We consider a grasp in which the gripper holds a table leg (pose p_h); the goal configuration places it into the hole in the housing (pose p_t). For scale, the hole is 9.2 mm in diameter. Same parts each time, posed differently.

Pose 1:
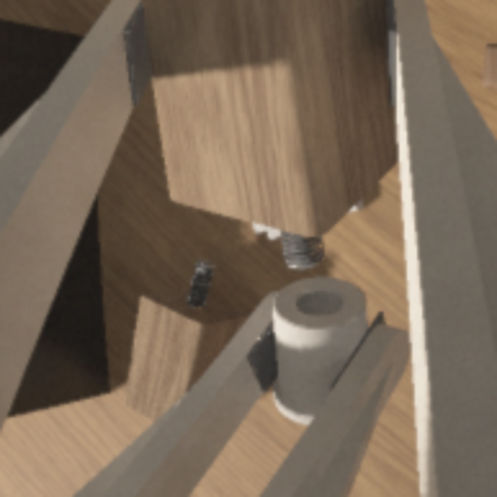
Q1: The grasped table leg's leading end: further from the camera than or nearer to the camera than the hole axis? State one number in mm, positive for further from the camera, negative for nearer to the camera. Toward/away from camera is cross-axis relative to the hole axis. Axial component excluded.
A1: -3.0

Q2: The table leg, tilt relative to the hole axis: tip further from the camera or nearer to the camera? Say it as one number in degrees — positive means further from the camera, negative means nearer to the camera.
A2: 3

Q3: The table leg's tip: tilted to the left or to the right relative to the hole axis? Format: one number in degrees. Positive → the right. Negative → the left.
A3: 5

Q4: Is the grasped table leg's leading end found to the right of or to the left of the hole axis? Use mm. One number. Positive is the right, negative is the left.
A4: -2.3
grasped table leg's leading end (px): (305, 257)

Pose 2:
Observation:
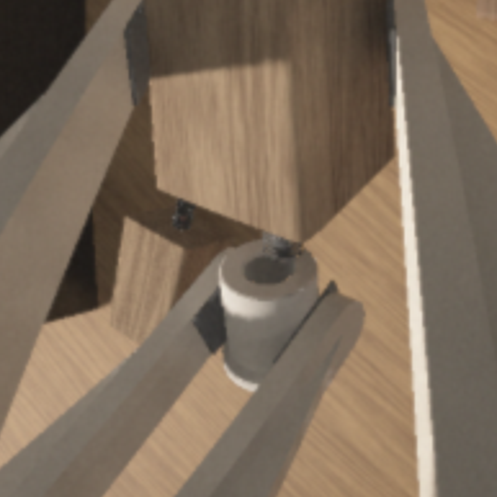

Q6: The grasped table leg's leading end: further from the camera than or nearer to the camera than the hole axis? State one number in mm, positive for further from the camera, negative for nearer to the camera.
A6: 4.3

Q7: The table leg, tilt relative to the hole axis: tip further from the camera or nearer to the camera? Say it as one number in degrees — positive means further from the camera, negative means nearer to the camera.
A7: 0

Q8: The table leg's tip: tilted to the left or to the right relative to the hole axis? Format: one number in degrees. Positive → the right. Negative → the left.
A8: 0

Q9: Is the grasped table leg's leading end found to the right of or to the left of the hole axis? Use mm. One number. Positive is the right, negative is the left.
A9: 3.2
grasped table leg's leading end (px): (283, 250)

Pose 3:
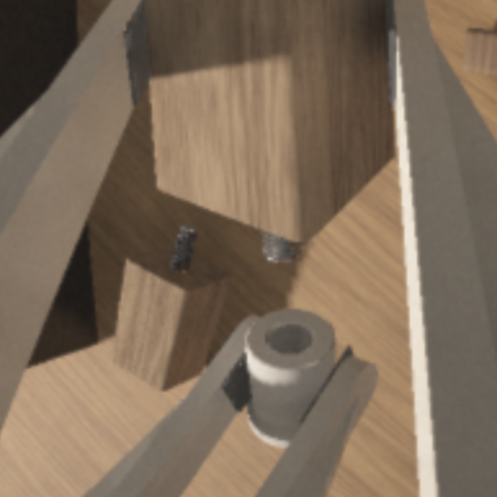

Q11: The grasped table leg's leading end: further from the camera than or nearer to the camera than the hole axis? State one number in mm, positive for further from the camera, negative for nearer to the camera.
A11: 0.0

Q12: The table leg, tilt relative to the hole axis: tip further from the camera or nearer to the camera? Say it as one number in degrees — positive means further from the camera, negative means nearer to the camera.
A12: 0

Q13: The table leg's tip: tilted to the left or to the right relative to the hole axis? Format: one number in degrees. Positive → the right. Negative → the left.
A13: 0

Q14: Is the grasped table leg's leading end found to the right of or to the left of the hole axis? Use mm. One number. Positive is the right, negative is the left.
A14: 0.0
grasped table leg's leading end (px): (283, 250)

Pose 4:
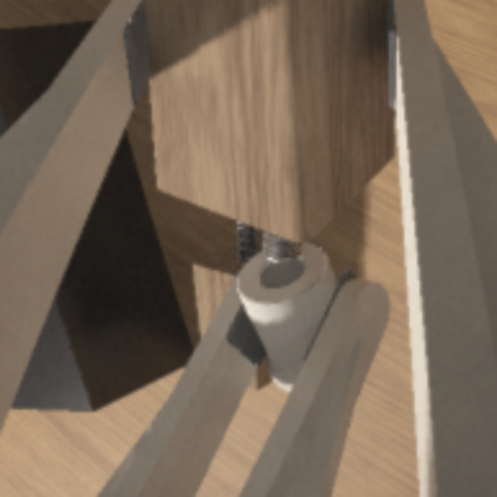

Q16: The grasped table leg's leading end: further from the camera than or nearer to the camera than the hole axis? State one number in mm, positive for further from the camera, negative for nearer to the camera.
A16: 0.7

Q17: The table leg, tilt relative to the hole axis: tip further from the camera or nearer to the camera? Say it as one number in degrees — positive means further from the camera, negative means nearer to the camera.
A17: 5

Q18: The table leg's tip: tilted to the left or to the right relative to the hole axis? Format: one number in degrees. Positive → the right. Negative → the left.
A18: -15

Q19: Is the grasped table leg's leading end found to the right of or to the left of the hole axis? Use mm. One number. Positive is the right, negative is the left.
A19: 2.0
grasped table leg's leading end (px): (283, 250)

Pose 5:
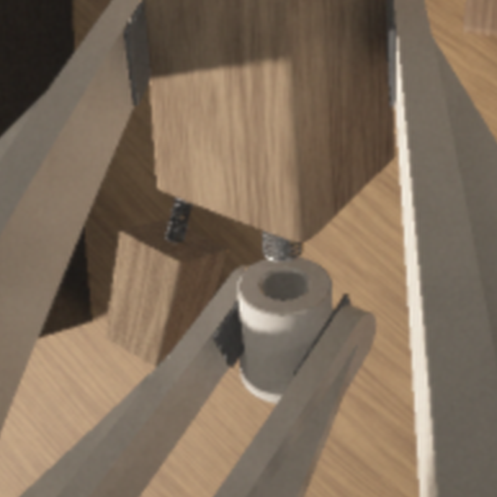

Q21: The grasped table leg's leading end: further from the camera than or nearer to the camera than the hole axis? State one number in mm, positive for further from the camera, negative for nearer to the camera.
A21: -0.2

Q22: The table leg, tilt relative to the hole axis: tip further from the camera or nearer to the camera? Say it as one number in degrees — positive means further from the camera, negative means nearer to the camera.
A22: 0

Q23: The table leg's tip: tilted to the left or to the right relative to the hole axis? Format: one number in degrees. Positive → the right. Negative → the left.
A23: 0

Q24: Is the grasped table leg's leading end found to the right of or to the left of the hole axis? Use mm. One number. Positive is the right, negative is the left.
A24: 0.3
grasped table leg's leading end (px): (283, 250)

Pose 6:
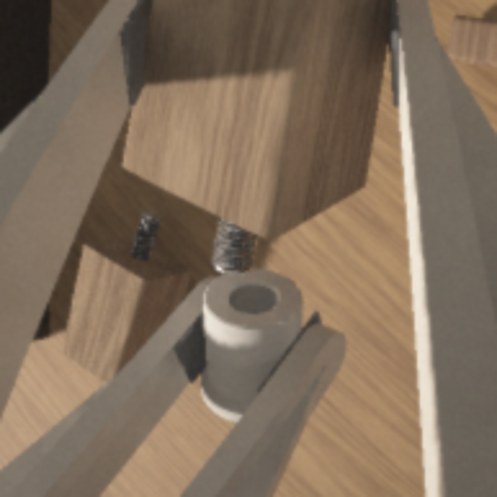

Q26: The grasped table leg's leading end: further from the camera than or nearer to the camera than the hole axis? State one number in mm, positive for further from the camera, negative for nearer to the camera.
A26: 1.0

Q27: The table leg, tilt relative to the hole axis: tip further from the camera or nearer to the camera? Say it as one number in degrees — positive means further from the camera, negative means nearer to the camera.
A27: -5

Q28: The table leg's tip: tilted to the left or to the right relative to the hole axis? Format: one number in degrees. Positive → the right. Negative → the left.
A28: -9

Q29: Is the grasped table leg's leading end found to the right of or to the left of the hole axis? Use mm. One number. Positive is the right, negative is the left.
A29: -3.7
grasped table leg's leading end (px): (232, 264)

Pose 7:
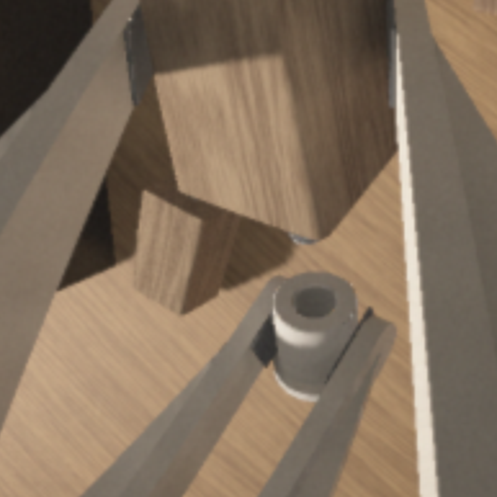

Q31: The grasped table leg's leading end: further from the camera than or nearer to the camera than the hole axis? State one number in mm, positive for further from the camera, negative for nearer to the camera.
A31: -4.2

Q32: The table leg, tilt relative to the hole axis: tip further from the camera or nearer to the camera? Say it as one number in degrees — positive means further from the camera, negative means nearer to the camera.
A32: -1

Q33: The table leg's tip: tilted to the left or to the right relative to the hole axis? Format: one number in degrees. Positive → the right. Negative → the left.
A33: 6

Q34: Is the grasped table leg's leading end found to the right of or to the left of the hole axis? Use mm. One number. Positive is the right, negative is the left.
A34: -0.2
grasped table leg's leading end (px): (309, 231)
